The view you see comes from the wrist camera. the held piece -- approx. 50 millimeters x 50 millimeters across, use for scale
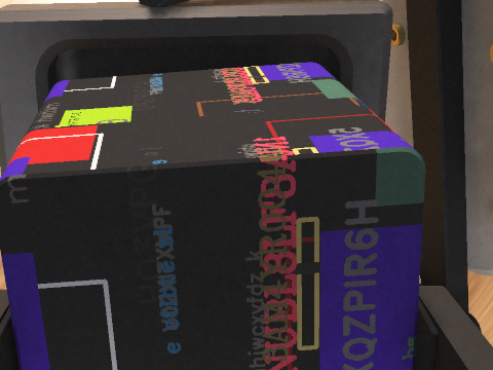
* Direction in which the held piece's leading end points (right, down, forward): [-0.03, -0.43, 0.90]

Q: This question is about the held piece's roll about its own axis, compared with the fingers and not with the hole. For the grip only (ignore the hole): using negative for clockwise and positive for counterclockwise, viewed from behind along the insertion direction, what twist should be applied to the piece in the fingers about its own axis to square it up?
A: -2.5°

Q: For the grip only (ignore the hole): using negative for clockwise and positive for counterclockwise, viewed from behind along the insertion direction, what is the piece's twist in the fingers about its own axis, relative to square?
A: 2.5°
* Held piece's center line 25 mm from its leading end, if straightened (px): (196, 249)

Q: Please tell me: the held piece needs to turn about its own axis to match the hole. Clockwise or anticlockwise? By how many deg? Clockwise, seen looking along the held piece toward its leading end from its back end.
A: 2.5° clockwise

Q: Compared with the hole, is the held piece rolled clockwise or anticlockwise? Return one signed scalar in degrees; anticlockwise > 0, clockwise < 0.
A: +2.5
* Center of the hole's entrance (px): (195, 194)

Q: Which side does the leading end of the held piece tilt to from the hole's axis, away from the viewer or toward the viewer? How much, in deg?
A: 0.5° toward
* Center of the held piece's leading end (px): (195, 205)
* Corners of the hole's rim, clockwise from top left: (43, 51), (343, 44), (328, 319), (66, 323)

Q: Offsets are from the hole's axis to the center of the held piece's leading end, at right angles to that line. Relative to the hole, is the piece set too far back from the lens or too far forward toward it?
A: Too far back from the lens, 1.2 mm.

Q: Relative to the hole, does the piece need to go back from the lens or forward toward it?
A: Forward toward the lens, 1.2 mm.

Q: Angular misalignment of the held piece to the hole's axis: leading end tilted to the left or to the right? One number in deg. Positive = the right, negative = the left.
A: -2.2
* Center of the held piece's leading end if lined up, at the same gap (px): (195, 199)
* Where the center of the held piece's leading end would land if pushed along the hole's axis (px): (195, 200)
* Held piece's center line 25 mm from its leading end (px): (202, 250)

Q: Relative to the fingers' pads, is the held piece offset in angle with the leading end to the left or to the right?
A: Left
